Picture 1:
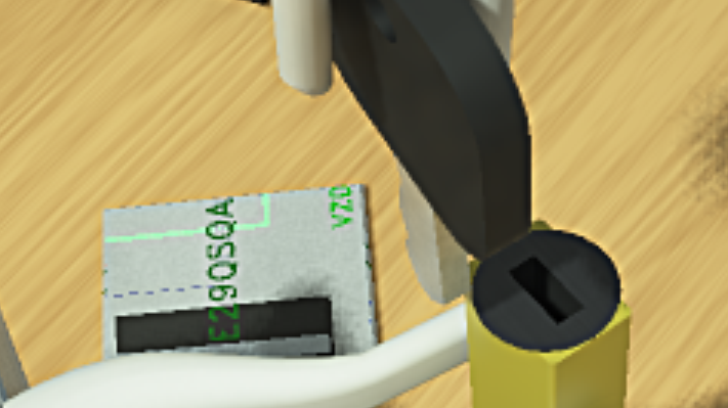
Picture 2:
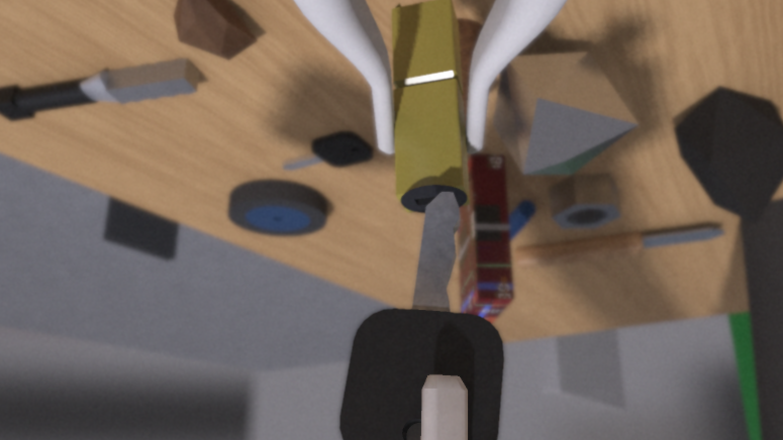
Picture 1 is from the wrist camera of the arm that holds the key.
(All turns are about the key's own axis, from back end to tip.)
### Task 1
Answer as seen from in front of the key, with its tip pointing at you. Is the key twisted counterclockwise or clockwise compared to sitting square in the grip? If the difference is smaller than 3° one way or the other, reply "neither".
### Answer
Clockwise

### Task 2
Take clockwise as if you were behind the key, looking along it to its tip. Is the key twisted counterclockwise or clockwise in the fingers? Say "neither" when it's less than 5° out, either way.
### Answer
Counterclockwise

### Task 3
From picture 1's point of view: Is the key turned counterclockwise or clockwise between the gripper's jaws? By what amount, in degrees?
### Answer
31° counterclockwise

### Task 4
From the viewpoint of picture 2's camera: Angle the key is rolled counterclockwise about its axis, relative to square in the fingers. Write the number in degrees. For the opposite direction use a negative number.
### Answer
31
